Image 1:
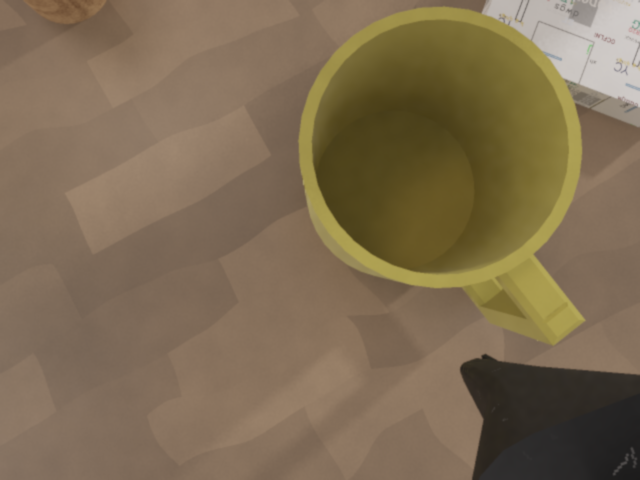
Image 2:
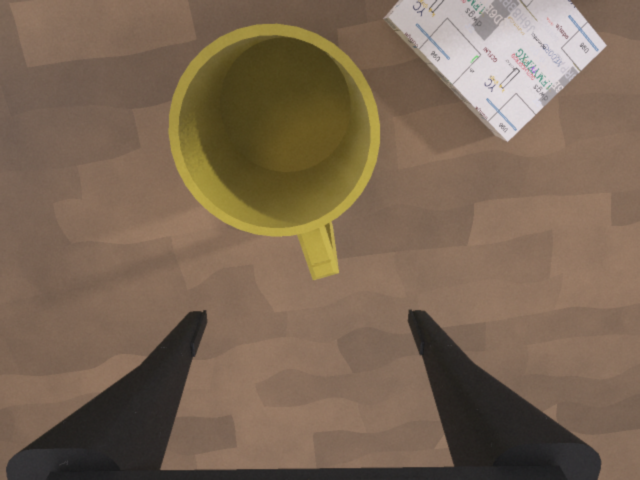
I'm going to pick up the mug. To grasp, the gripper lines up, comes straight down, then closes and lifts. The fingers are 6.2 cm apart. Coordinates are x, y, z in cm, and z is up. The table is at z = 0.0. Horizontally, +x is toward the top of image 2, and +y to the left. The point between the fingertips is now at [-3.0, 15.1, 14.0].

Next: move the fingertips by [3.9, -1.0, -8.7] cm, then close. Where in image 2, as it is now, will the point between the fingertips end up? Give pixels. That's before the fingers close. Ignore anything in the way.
[330, 137]

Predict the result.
It's held firmly, and lifts cleanly.
